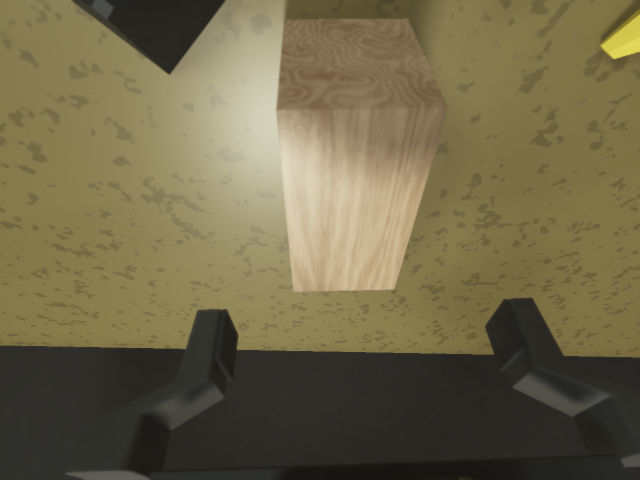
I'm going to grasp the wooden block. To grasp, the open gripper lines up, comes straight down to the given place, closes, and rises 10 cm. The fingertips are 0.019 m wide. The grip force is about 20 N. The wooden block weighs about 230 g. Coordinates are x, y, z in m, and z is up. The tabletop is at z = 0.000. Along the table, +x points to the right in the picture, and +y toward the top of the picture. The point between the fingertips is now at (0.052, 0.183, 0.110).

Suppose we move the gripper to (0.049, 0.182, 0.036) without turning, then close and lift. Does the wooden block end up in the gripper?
Yes.
